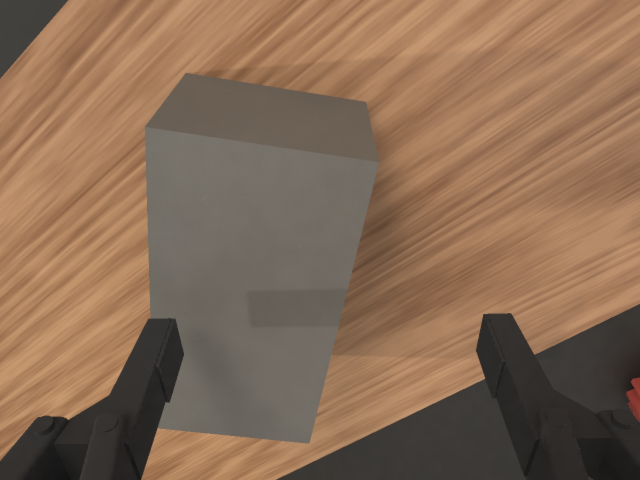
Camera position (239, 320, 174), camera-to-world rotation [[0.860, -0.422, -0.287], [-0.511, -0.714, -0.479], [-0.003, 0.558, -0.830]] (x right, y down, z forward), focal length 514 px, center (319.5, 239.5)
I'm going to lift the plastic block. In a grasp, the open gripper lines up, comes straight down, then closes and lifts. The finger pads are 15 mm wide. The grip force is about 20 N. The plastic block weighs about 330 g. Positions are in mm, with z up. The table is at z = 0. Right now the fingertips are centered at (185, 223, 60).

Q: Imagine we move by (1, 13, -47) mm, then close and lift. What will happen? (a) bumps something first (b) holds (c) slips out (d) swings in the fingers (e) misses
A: a
